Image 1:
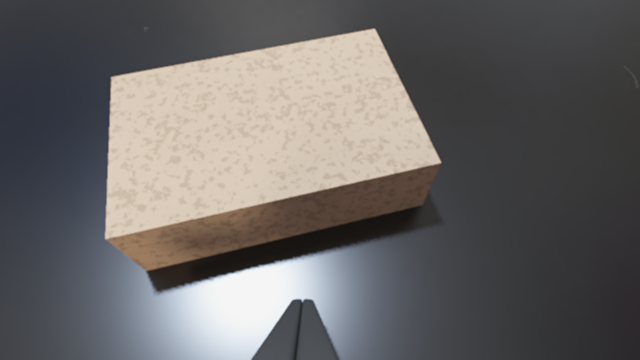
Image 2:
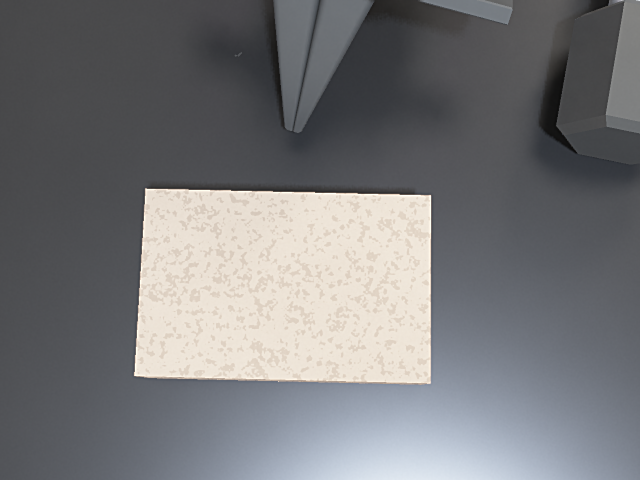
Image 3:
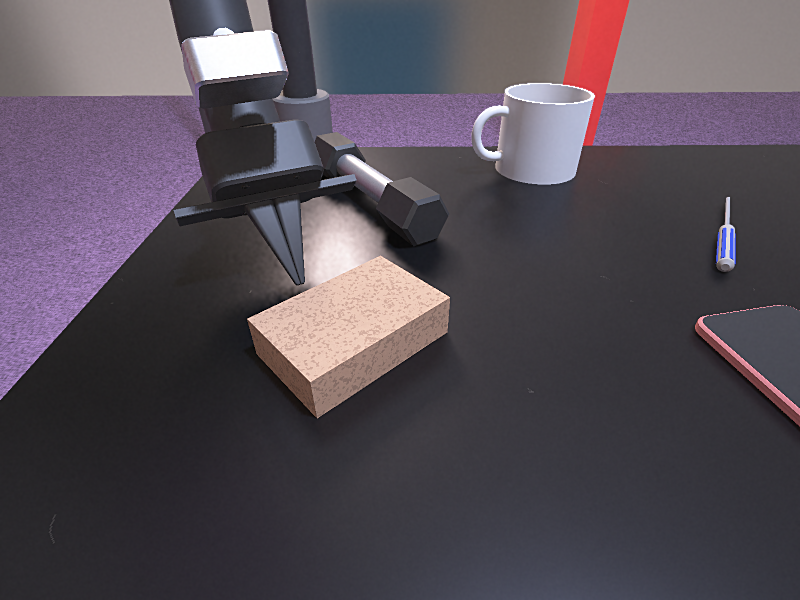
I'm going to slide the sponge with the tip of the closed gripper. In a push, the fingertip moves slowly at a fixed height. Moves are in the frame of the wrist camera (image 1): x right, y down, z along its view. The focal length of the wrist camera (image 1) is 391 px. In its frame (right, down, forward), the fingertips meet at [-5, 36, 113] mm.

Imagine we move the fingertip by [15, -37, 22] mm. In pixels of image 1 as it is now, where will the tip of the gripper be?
[348, 177]

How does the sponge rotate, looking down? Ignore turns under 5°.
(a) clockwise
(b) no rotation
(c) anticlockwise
c
